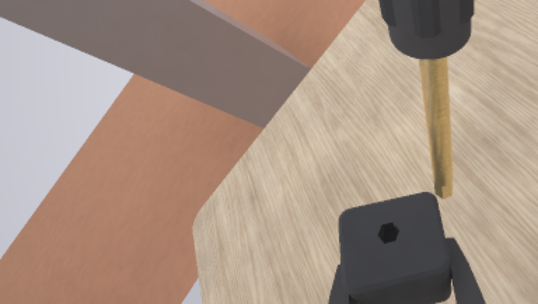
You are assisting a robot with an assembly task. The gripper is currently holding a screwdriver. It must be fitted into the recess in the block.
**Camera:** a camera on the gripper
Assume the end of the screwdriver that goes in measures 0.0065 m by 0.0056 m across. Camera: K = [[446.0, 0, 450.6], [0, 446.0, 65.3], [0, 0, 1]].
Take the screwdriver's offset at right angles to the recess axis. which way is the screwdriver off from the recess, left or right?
right
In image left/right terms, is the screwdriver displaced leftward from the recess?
No
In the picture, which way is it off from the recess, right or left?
right
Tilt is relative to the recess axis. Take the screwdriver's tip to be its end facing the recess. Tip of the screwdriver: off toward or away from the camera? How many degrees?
Toward, 3°
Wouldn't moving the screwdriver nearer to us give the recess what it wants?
Yes
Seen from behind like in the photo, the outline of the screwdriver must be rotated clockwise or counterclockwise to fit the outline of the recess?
clockwise
